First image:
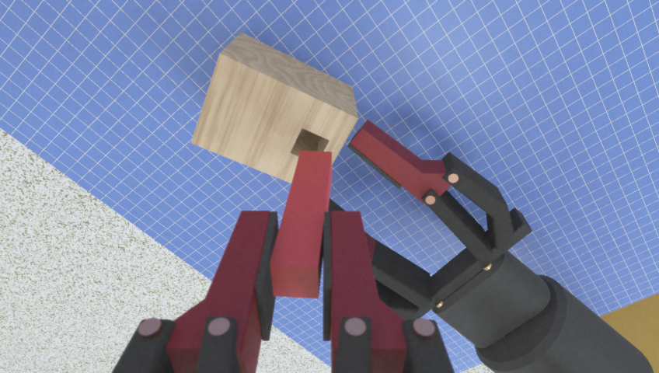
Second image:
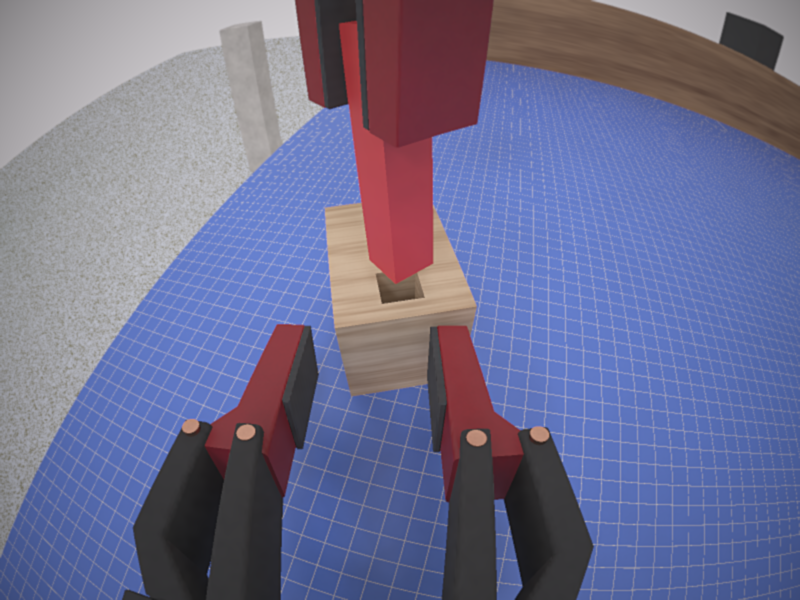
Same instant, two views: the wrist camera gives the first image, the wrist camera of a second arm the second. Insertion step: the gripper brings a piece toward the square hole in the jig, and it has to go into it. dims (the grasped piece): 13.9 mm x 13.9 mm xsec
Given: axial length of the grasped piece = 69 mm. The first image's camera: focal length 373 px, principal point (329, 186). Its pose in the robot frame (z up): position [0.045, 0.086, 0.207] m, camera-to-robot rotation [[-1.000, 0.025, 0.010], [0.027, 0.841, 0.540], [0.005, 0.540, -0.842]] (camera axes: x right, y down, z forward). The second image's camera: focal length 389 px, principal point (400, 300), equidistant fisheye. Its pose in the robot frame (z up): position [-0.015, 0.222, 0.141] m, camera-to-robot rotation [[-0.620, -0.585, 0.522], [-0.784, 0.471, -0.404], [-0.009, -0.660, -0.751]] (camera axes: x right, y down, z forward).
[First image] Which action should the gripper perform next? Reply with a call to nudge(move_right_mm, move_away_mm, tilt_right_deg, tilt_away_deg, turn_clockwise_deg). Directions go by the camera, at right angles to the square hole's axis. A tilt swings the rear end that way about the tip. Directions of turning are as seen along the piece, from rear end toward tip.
nudge(-3.7, -1.6, 4, -1, 26)
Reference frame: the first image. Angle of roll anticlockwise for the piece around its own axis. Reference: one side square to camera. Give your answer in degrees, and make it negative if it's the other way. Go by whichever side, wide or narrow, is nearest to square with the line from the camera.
9.6
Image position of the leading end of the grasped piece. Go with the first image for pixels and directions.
(316, 164)
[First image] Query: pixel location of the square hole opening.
(309, 146)
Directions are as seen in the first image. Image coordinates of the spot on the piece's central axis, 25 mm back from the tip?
(310, 196)
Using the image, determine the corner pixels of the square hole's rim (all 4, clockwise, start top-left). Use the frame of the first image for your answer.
(302, 128), (329, 140), (316, 164), (290, 152)
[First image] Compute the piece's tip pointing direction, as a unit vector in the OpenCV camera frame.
[0.06, -0.55, 0.84]
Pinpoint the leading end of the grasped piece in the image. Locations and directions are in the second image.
(400, 261)
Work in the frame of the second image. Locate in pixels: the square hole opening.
(399, 285)
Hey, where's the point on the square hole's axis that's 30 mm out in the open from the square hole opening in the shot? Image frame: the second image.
(398, 212)
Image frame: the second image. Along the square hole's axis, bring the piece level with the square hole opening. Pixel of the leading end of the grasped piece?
(401, 293)
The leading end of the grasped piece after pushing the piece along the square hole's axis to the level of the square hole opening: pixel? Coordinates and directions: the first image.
(317, 150)
